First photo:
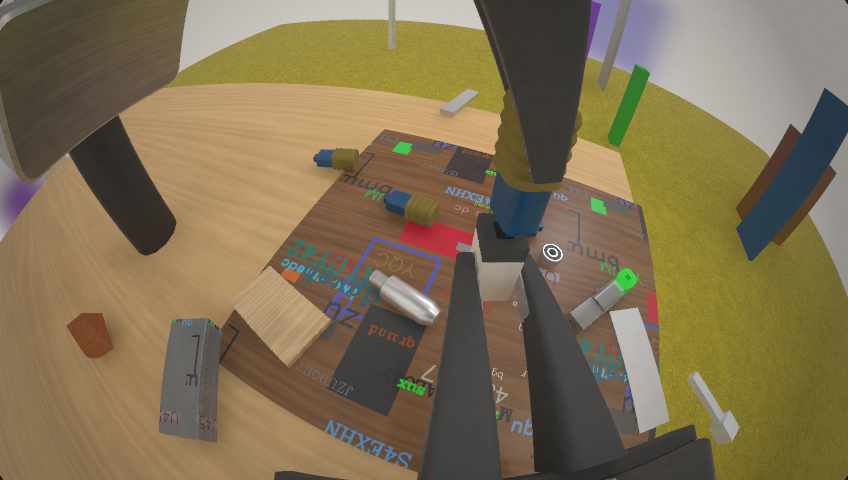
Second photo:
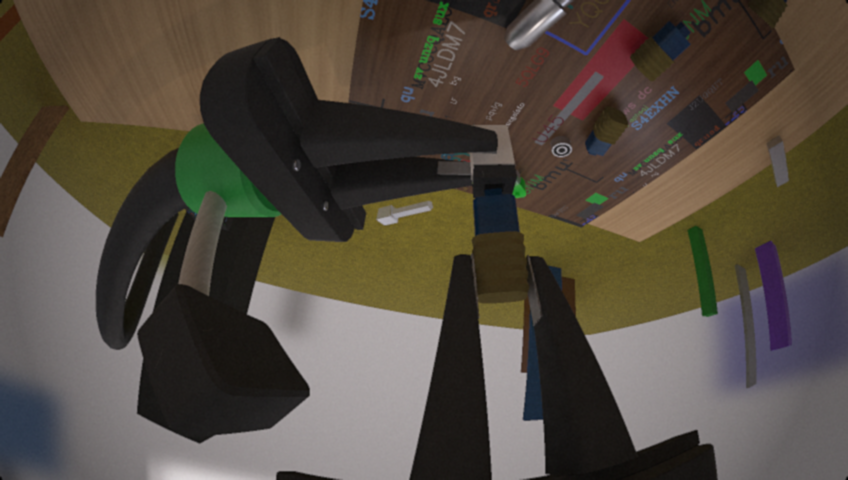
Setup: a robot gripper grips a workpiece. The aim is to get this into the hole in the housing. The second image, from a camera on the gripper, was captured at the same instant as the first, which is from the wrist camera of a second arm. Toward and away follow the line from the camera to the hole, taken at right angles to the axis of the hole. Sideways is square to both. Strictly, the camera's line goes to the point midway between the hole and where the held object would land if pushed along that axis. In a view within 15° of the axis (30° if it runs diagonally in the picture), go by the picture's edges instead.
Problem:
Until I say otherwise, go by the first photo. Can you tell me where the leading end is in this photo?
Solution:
(509, 229)
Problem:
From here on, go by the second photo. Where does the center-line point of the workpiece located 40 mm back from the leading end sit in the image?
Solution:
(501, 284)
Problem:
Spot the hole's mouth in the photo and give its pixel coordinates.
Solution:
(494, 187)
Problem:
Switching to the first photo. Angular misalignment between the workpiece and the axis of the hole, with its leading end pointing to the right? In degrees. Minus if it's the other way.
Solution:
0
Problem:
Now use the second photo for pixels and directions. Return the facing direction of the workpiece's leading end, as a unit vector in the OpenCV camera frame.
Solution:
[0.02, -0.91, 0.42]
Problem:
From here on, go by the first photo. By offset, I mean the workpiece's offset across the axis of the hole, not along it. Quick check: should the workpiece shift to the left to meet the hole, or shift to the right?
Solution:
It should shift to the left.
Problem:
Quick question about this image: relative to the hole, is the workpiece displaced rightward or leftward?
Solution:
It's displaced rightward.
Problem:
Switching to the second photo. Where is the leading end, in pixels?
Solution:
(493, 192)
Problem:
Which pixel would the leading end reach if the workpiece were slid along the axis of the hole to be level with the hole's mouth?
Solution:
(493, 190)
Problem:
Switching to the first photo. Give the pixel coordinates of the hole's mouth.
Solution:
(503, 230)
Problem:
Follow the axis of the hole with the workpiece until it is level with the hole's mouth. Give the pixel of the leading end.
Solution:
(508, 231)
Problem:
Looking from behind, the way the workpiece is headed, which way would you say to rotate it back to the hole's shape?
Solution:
Clockwise.
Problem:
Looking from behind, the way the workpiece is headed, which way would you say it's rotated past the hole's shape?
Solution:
Counterclockwise.
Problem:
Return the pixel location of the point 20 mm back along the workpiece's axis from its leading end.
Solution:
(523, 180)
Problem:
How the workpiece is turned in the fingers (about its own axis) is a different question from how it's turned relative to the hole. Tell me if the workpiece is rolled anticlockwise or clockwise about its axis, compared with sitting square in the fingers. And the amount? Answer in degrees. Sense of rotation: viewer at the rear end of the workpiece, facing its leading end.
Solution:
Anticlockwise, 16°
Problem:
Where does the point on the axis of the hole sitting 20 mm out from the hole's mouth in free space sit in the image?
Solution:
(517, 181)
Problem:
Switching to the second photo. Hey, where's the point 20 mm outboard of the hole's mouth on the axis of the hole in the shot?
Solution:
(498, 230)
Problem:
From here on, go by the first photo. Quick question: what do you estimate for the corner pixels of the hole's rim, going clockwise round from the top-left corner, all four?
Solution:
(492, 221), (509, 222), (514, 239), (497, 238)
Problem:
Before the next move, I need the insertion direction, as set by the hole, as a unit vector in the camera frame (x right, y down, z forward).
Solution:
[-0.04, 0.70, 0.71]
